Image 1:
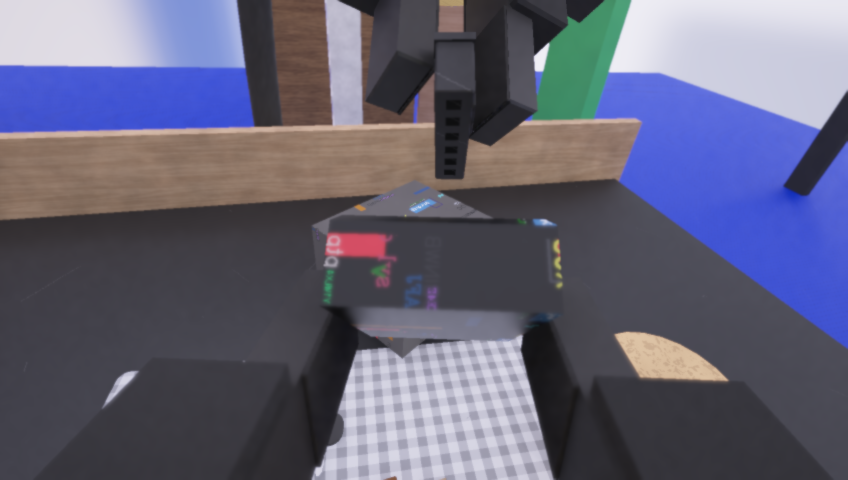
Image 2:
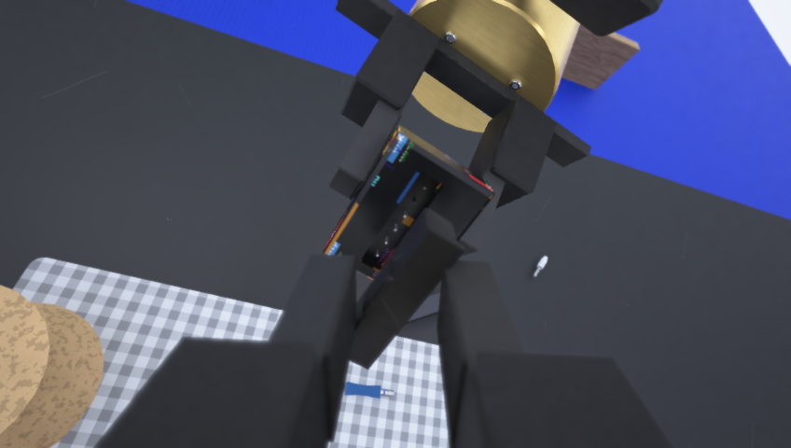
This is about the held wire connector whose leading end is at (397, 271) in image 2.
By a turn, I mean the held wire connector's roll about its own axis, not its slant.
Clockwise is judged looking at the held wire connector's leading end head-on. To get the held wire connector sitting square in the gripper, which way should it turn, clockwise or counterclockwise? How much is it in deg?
30° clockwise

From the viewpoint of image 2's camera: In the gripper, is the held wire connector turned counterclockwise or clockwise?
clockwise
